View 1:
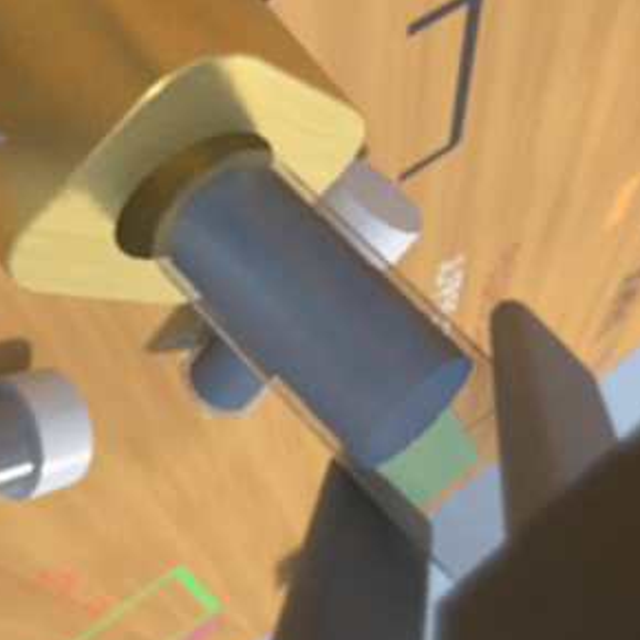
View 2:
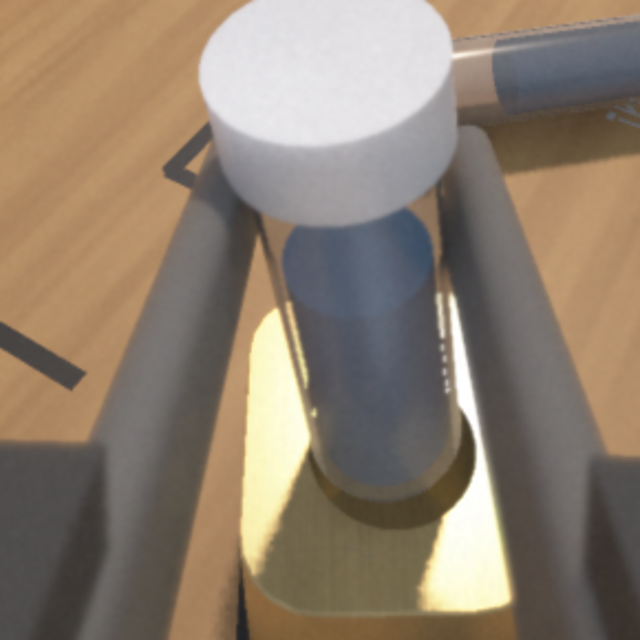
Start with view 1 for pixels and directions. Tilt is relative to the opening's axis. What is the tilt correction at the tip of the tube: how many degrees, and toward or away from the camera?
3° toward the camera
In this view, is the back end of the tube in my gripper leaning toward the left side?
No
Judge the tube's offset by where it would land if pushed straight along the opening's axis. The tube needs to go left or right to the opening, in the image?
Left
